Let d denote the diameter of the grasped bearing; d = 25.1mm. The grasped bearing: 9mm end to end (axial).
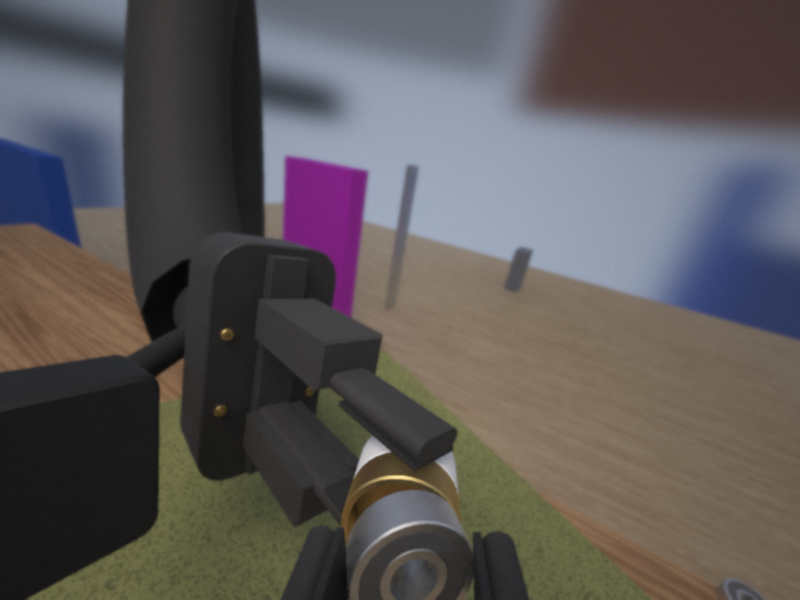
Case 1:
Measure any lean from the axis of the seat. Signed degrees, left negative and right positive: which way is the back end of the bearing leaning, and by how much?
+17°

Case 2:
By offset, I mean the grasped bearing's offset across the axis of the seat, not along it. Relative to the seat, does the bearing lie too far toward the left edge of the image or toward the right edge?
It lies too far toward the right edge.

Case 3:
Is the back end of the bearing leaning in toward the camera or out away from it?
toward

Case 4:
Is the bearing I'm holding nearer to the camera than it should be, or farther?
It's nearer than it should be.
